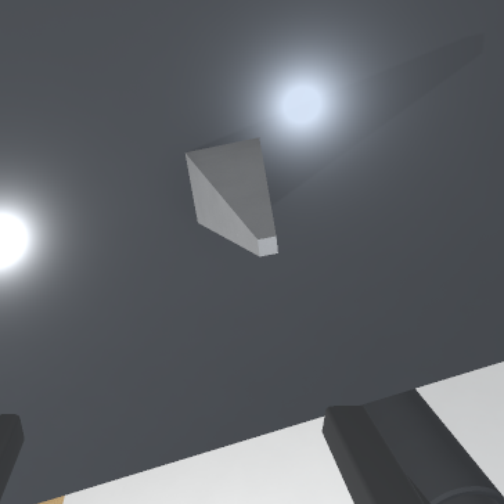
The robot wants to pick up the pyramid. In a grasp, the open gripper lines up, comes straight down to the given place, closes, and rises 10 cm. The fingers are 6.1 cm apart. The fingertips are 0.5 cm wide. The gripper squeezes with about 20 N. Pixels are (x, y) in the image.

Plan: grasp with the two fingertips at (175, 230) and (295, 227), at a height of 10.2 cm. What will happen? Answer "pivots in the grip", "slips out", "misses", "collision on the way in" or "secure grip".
secure grip
